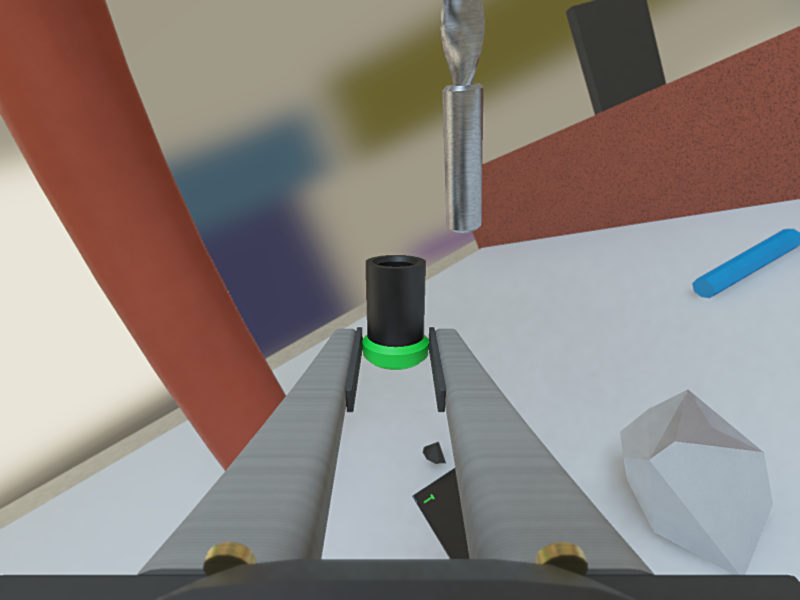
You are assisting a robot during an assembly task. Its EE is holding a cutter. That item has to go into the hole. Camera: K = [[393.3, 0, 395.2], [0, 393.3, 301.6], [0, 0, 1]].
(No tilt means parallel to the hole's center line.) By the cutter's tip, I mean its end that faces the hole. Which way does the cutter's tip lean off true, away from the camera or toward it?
Away
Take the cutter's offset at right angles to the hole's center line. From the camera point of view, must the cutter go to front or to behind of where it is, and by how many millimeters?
To front, 16.5 mm
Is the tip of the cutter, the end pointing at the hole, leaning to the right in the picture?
Yes
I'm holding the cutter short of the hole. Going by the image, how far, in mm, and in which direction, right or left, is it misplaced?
20.5 mm, right
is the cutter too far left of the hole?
no
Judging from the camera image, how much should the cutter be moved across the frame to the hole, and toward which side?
20.5 mm toward the left
